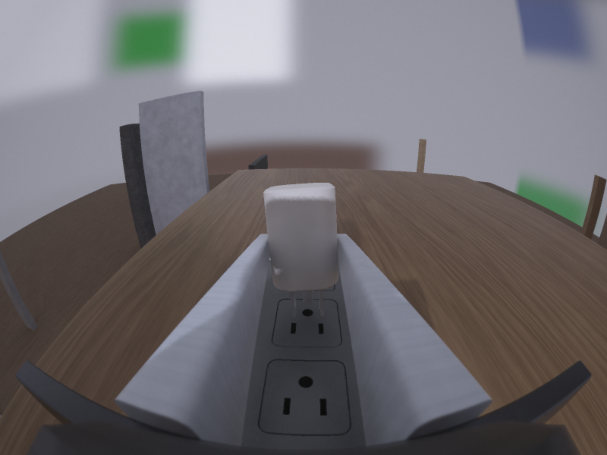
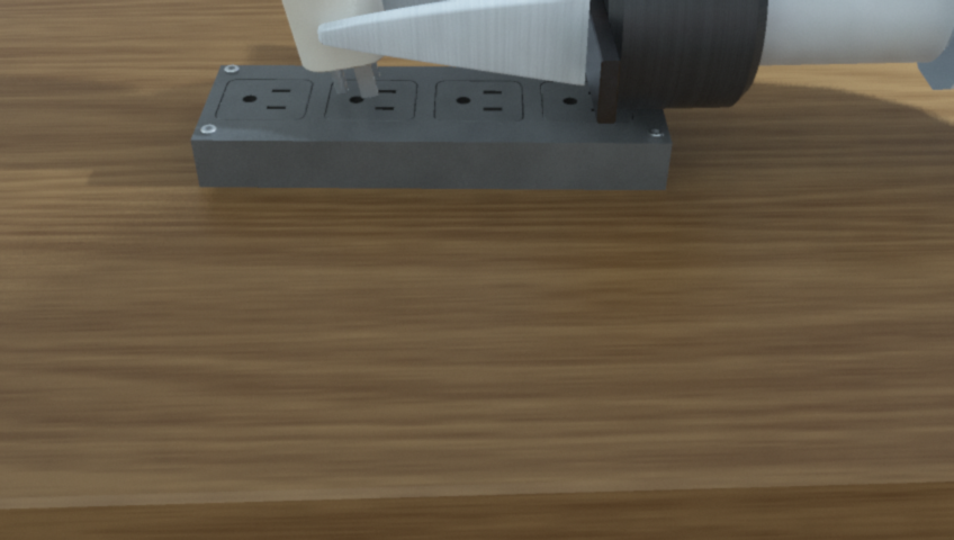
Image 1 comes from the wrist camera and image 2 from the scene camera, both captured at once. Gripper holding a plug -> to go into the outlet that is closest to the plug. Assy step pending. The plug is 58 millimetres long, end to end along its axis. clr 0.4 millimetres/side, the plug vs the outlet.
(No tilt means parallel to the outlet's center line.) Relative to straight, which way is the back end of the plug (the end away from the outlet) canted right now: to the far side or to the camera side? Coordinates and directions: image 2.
Camera side
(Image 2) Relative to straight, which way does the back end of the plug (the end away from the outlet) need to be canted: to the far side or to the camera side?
Far side
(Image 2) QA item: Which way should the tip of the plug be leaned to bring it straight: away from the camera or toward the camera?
The tip should be leaned 3° toward the camera.
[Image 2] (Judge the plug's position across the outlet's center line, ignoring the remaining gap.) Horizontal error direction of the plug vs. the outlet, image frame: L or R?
L
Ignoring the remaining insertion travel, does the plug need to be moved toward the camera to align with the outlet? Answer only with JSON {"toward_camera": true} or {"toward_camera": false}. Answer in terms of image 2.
{"toward_camera": true}
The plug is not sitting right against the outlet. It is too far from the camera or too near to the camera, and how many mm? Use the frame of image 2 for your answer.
Too far from the camera, by 1 mm.
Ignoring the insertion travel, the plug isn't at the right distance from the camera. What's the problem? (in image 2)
It's too far from the camera.
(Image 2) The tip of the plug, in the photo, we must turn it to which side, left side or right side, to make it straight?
left
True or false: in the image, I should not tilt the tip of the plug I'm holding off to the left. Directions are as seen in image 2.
False
